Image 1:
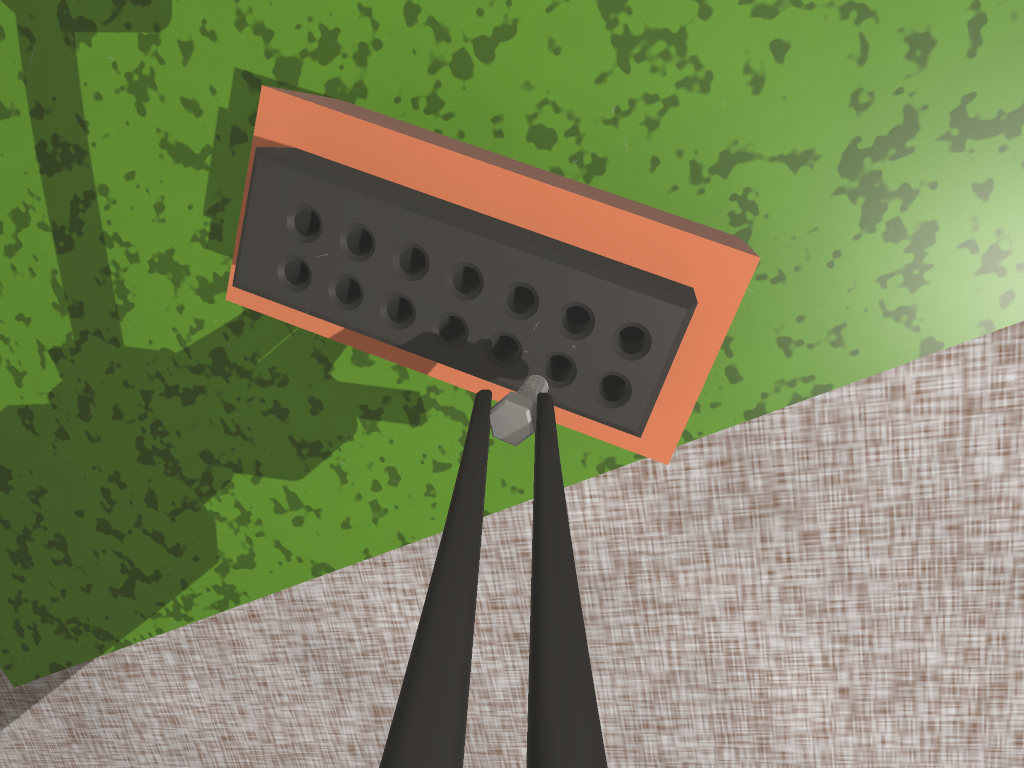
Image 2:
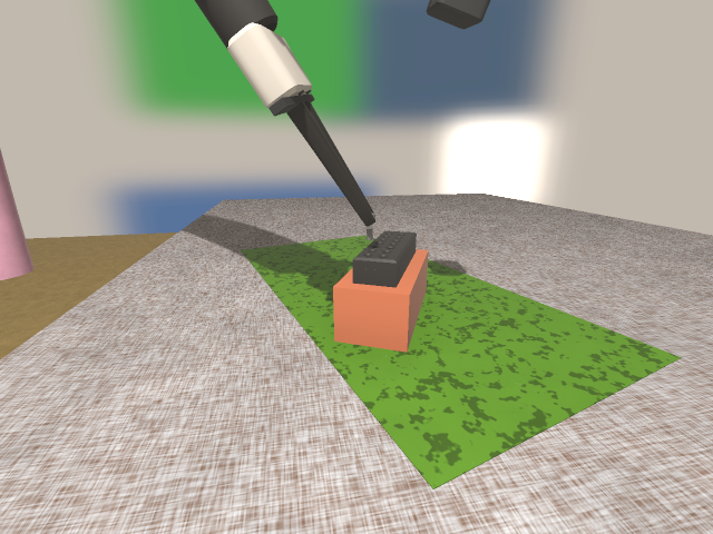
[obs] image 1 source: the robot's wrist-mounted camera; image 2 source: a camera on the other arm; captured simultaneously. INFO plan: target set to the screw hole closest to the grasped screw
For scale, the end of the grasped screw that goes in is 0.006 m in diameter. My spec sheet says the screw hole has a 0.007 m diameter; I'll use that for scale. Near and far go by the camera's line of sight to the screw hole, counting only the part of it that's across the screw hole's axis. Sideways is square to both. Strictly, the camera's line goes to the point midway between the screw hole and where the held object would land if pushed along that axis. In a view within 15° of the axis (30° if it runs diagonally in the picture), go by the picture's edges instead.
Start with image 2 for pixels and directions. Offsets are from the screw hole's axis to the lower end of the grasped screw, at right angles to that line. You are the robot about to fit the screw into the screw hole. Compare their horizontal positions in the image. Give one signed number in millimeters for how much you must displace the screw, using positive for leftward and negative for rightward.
-1.9 mm

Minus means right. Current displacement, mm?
1.9 mm

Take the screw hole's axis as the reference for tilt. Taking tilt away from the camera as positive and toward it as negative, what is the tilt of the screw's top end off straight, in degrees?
+5°

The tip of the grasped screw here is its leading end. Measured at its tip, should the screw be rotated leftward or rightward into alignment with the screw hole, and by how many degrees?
Leftward, 3°

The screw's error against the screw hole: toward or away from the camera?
Away

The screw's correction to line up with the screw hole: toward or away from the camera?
Toward
